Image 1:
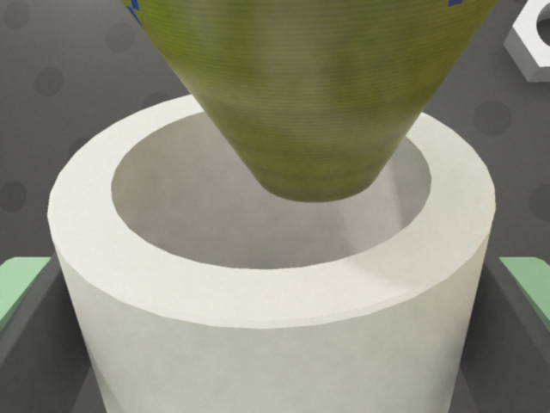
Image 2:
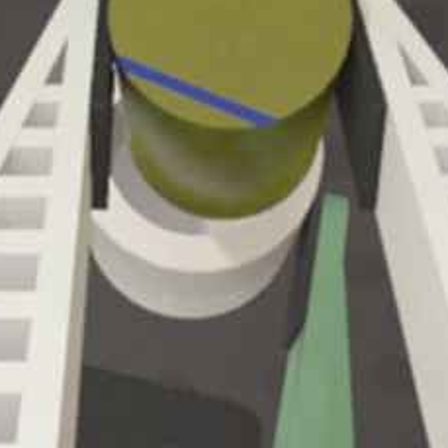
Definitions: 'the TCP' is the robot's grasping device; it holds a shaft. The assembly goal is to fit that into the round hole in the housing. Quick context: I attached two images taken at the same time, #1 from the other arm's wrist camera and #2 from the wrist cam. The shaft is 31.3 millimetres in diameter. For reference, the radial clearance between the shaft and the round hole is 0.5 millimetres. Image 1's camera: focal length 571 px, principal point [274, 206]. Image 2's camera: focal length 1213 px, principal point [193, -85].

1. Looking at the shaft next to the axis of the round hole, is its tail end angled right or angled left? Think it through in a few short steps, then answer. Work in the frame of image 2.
Tip at [221, 158]
50 mm back along its center line: [227, 48]
If it were straight, that would be at [239, 57]
The difference has a component of 12.6 px left
At about 7.28 px/mm, that's 12.6 / 7.28 = 1.7 mm
Its tail end leans asin(1.7 / 50) = 2° that way, so its tip points right
=> left

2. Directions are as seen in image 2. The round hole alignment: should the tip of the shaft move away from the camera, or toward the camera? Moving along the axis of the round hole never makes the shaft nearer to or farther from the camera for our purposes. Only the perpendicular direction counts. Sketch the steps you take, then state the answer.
Image 2: tip at [221, 158], round hole at [197, 143]
Image 1: tip at [316, 169], round hole at [270, 166]
Let g be the gap along the axis, d the offset away from image 2's camera, and s the offset to the right in image 2
s ≈ 4.5 mm
In image 2 it looks -2.2 mm out along the axis: 0.29 g + 0.96 d - 0.03 s = -2.2
In image 1 it looks -0.4 mm out along the axis: 0.86 g + 0.51 d + 0.02 s = -0.4
Solving: g = 0.9 mm, d = -2.4 mm
=> away

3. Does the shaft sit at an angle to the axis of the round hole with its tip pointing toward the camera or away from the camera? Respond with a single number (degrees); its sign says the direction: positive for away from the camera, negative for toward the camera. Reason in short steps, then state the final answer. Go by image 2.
If it were straight, the shaft would be seen about 16° from end-on
It's seen about 17° from end-on
Its tail end leans 17 - 16 = 1° away from the camera, so its tip points toward the camera
=> -1
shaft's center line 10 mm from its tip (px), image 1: [313, 72]
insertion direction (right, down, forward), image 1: [0.03, 0.82, 0.57]
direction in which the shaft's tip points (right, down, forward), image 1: [0.06, 0.83, 0.55]
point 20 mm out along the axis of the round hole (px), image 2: [201, 107]
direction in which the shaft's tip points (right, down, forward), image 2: [0.00, 0.48, 0.88]
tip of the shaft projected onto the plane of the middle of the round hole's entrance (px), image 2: [220, 159]
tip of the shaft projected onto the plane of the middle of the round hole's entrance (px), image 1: [316, 175]

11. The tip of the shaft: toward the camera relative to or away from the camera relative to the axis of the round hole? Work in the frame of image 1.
toward

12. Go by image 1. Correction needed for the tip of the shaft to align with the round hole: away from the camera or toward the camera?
away
